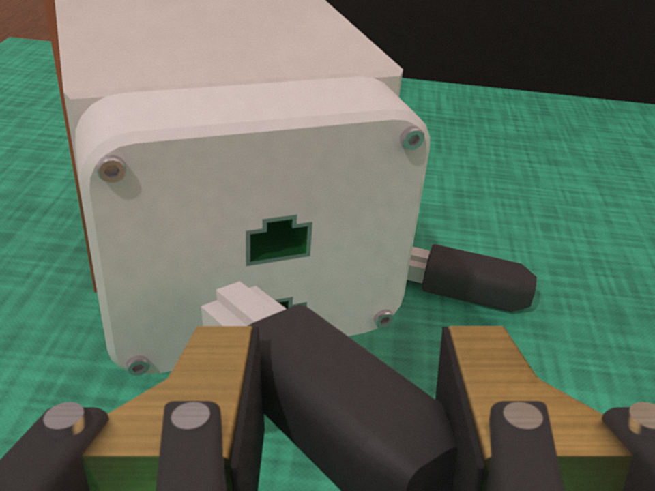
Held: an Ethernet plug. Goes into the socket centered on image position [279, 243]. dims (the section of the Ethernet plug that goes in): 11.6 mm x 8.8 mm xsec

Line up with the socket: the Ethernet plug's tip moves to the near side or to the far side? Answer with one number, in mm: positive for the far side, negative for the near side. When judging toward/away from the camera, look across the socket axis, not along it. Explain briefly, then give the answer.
Leading end at (229, 310), socket at (279, 243)
Gap along the axis ≈ 10.5 mm
Pushed straight in, it lands at (217, 276)
Its miss has a component of 6.7 px to the far side
Scale that way ≈ 3.88 px/mm
Offset = 6.7 / 3.88 = 1.7 mm
=> -1.7
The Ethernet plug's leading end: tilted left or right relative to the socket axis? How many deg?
Left, 20°
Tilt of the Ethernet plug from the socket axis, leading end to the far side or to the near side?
Far side
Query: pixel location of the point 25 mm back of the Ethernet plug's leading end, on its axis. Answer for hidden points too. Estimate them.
(307, 376)
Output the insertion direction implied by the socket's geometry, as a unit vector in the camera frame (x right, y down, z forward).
[-0.33, -0.57, 0.75]
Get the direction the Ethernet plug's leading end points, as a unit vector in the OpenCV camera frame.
[-0.61, -0.36, 0.71]
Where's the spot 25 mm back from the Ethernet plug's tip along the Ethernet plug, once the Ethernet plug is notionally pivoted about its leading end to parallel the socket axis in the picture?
(264, 410)
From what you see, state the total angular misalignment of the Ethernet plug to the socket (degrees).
20°
